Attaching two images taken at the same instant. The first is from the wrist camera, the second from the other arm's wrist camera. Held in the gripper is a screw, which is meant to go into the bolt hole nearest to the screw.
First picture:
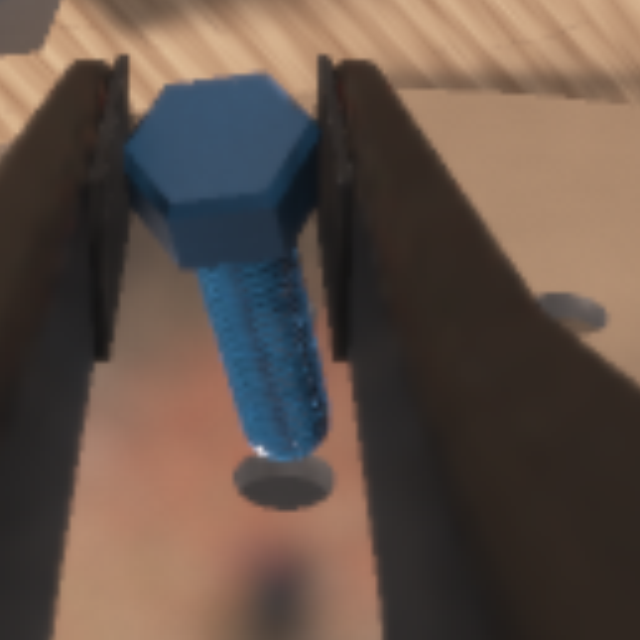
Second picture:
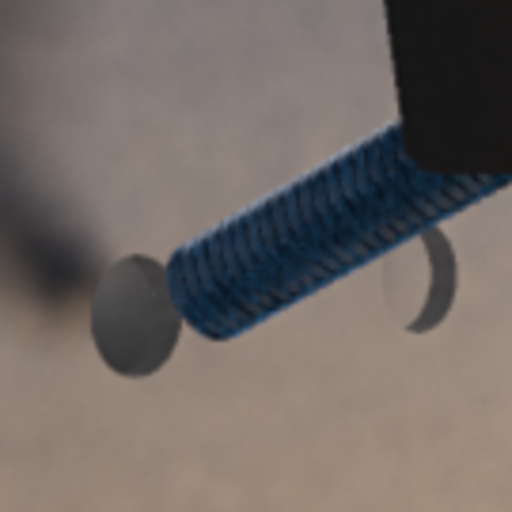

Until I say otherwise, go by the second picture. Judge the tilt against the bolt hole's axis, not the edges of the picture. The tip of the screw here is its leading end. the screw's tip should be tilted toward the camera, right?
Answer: no
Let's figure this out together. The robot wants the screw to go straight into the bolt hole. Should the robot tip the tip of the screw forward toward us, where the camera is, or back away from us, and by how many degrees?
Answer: Back away from us, 6 degrees.
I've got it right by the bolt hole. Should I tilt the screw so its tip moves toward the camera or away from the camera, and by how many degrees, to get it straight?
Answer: Tip away from the camera, 6°
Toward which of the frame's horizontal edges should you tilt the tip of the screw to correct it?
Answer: Toward the top edge
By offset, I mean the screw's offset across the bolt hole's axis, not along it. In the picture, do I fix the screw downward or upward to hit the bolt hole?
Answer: Fix it downward in the picture.
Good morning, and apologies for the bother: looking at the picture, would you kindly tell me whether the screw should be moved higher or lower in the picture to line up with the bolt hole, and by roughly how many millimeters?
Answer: Lower, by 1.9 mm
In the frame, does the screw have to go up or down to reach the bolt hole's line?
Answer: It has to go down in the frame.
